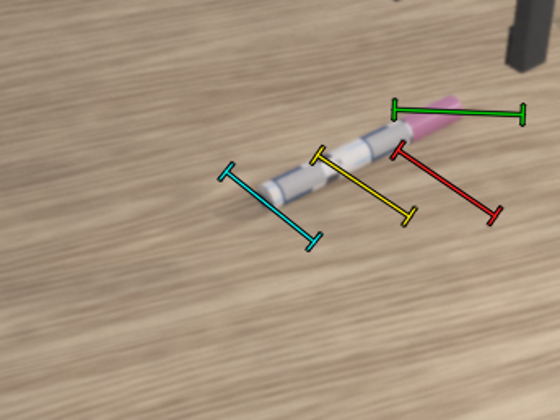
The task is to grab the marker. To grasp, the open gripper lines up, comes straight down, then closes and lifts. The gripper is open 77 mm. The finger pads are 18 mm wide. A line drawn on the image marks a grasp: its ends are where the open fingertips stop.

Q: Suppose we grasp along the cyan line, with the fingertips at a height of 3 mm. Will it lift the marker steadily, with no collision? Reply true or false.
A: true
